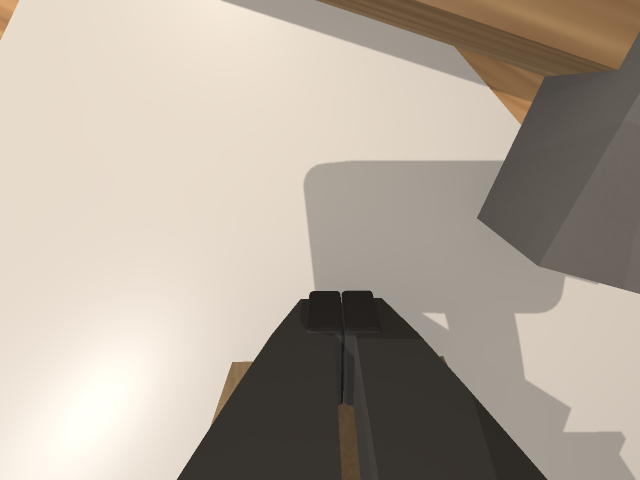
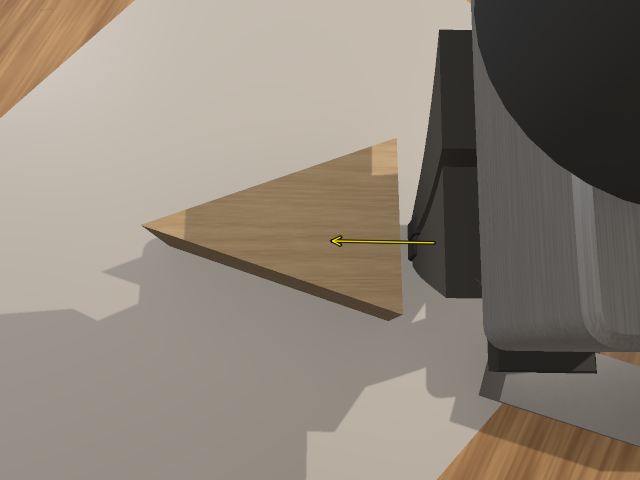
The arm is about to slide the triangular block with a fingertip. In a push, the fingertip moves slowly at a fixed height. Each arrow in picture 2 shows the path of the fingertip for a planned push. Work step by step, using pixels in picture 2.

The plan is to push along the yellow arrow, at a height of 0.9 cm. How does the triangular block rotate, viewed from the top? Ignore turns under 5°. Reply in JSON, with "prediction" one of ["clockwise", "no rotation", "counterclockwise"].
Center of mass: (313, 235)
Path: (434, 242) to (332, 241)
The line of the push goes through the center of mass.
That leaves almost no lever to turn it.
Answer: {"prediction": "no rotation"}
